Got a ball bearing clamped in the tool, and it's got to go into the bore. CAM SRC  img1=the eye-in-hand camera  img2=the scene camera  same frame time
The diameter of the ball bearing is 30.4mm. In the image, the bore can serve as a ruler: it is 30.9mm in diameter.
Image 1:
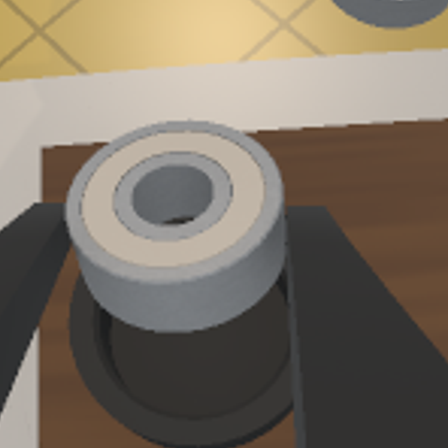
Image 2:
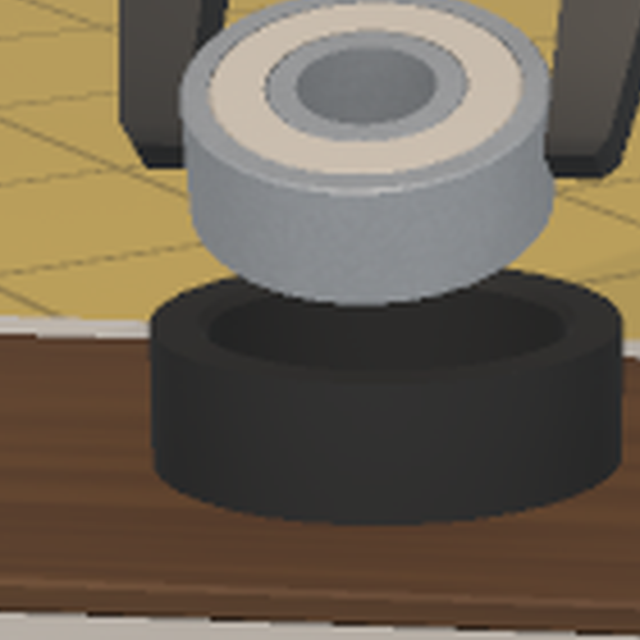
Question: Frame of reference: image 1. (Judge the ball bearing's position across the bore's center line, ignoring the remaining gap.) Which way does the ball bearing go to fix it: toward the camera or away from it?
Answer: Toward the camera, 7.5 mm.
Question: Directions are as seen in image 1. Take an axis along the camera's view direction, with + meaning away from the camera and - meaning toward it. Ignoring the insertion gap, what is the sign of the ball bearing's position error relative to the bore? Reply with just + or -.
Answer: +
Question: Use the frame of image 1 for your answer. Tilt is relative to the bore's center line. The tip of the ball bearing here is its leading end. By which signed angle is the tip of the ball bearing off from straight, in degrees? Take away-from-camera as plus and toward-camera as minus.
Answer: -21°
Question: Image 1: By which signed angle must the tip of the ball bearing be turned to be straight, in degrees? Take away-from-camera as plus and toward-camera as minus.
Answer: +21°
